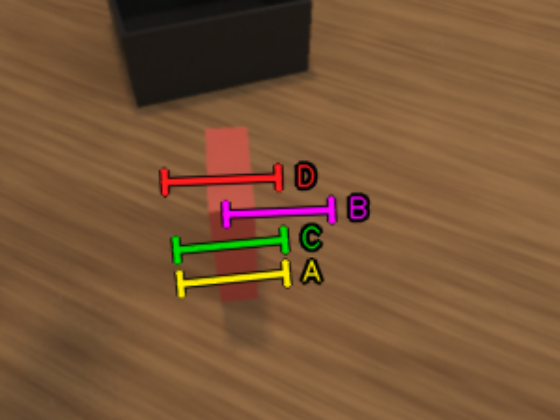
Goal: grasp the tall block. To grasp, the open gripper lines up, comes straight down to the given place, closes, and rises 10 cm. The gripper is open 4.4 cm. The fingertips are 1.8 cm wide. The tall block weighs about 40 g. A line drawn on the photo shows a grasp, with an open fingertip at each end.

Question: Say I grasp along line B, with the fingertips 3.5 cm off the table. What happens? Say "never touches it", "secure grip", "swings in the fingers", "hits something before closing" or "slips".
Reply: hits something before closing
